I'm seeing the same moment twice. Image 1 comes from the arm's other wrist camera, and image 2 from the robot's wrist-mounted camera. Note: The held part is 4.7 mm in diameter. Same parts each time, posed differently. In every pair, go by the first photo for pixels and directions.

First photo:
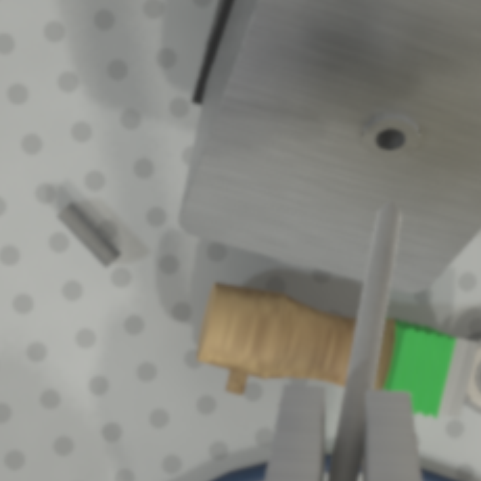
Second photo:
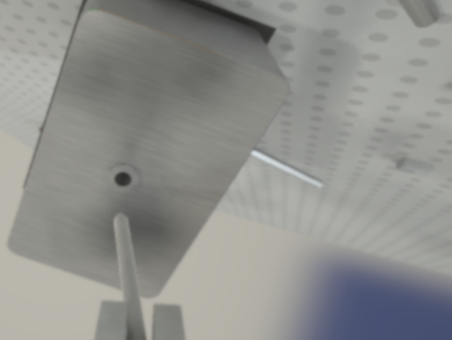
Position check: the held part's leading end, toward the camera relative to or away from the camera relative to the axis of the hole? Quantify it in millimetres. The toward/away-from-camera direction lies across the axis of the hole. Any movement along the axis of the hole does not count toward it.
1.8 mm toward
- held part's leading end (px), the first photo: [391, 203]
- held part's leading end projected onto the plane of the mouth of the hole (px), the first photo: [390, 133]

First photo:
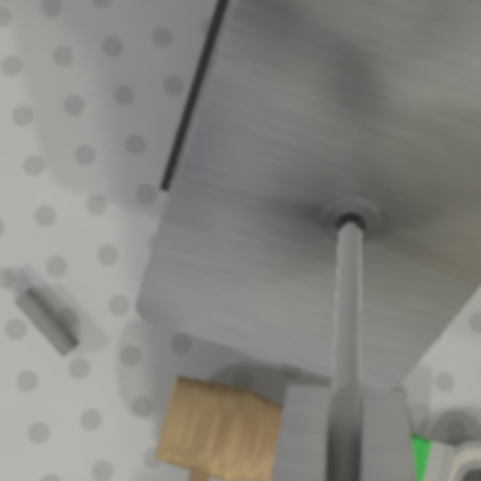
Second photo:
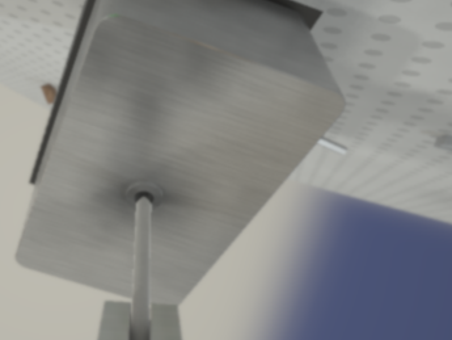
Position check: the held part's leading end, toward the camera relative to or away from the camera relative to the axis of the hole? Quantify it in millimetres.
0.0 mm
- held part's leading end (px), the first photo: [350, 225]
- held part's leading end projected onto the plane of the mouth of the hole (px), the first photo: [350, 224]

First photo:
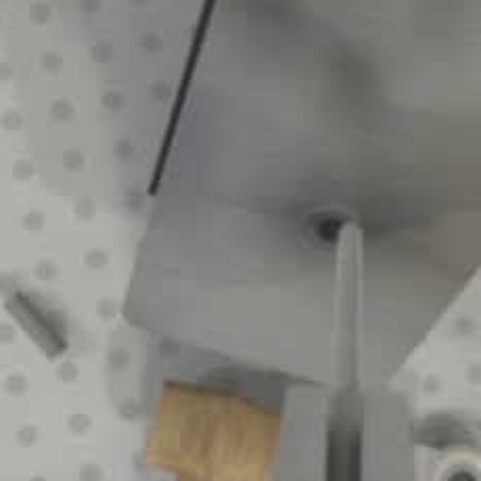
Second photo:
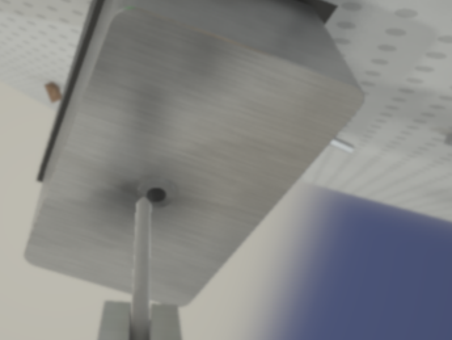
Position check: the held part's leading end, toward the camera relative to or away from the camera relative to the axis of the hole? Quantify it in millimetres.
1.8 mm toward
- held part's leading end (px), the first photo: [350, 225]
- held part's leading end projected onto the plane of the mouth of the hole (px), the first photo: [350, 225]
